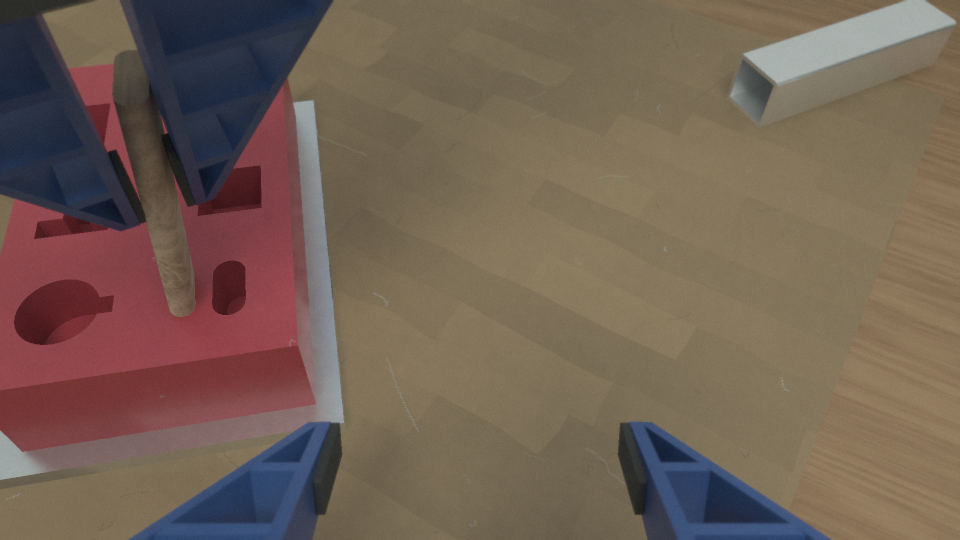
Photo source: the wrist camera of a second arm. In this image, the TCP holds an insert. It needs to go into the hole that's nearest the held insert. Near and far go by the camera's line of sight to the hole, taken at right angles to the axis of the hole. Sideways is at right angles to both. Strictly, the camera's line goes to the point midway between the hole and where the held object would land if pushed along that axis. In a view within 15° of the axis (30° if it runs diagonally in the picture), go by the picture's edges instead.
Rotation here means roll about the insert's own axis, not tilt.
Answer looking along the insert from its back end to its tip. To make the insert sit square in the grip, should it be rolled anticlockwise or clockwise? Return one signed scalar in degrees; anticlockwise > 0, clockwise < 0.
+17
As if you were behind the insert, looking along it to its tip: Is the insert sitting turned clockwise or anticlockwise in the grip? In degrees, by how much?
17 degrees clockwise
